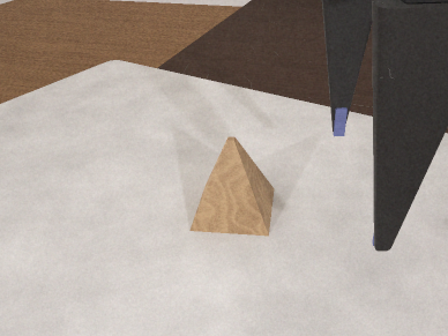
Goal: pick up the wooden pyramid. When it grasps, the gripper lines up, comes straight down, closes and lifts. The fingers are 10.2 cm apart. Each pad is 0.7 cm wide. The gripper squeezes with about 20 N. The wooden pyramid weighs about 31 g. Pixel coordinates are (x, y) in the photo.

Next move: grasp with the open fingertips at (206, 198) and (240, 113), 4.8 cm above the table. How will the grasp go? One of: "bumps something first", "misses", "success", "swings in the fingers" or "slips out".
success
